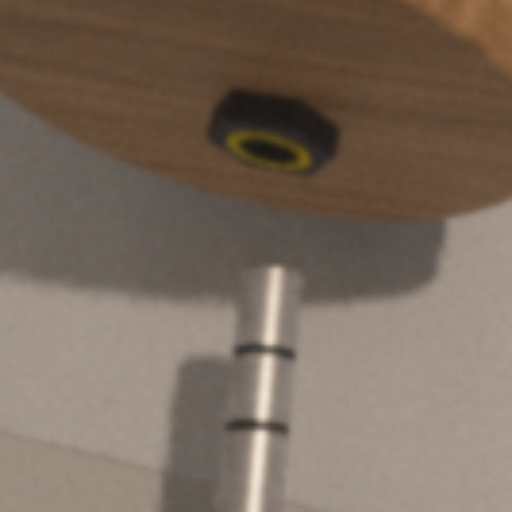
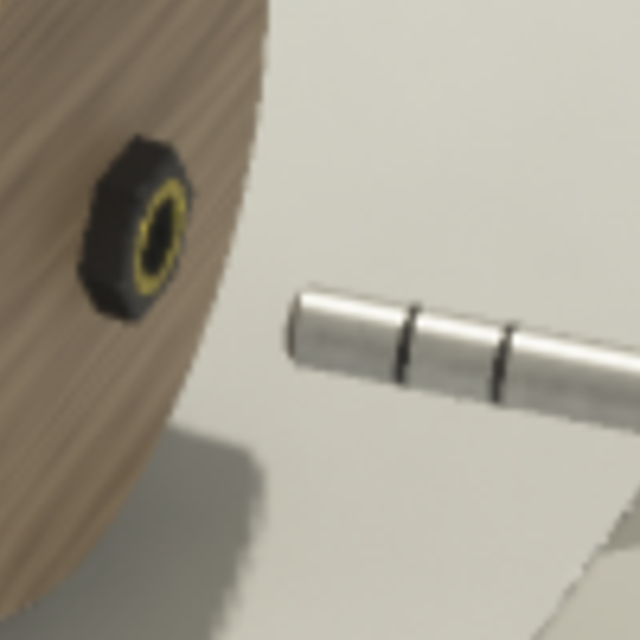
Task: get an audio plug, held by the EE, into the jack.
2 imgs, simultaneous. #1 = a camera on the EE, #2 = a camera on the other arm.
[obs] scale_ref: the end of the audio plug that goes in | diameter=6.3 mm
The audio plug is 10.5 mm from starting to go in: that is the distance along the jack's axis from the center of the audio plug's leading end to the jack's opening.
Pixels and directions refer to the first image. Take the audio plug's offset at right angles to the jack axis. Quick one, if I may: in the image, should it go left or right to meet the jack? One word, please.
left
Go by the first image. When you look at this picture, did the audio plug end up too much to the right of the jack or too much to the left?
right
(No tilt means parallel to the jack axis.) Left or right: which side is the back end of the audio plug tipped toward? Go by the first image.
Right
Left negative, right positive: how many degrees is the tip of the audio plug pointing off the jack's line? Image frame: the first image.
-8°
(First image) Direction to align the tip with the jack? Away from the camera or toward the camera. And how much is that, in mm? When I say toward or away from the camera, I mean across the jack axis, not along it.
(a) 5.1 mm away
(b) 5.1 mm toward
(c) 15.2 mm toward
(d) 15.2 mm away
b
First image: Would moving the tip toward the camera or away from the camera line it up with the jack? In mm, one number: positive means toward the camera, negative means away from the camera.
5.1
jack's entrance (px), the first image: (269, 151)
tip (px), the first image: (272, 267)
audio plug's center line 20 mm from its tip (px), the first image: (254, 460)
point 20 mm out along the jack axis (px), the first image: (219, 337)
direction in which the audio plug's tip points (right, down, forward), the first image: [0.04, -0.94, 0.34]
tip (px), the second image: (291, 323)
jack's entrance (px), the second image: (159, 237)
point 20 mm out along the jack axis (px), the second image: (399, 309)
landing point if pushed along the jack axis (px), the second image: (169, 286)
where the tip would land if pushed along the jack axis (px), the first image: (295, 175)
